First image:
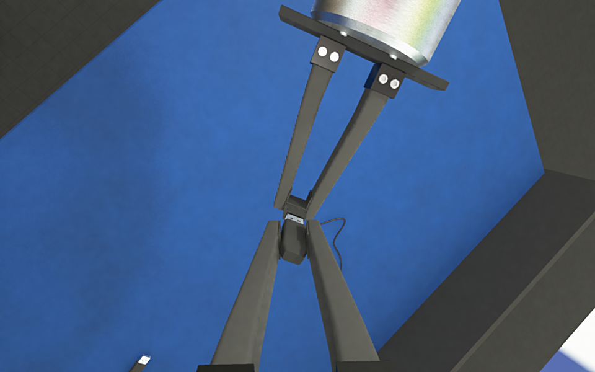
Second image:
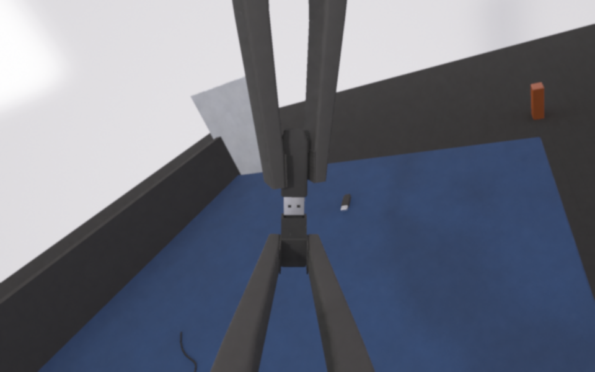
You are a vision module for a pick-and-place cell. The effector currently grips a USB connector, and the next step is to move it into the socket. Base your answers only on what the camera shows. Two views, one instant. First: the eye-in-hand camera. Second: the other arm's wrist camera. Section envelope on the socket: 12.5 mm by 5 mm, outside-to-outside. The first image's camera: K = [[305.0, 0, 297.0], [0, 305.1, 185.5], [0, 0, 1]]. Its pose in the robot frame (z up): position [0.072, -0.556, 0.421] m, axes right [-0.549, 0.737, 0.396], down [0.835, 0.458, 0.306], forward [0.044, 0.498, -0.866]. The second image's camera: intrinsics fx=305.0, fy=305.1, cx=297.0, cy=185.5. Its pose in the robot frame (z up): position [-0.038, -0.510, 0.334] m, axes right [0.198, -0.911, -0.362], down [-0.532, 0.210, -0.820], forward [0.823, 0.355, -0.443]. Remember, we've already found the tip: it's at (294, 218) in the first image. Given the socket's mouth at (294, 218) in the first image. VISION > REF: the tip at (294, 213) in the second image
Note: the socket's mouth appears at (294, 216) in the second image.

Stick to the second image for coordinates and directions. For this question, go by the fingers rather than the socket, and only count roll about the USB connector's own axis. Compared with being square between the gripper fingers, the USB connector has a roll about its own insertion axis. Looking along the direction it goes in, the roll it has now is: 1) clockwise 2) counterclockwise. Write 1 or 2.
1
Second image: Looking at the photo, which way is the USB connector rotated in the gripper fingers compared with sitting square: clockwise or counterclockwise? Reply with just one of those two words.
clockwise
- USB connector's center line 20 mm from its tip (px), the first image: (293, 232)
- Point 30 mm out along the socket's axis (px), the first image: (293, 238)
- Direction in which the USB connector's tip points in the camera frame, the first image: [0.00, -0.33, 0.95]
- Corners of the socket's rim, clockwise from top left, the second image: (283, 214), (304, 214), (304, 217), (283, 217)
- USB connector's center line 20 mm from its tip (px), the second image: (294, 181)
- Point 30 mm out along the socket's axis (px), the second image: (294, 167)
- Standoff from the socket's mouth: 0.16 cm
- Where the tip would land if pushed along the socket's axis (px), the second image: (294, 216)
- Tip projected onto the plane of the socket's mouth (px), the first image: (294, 217)
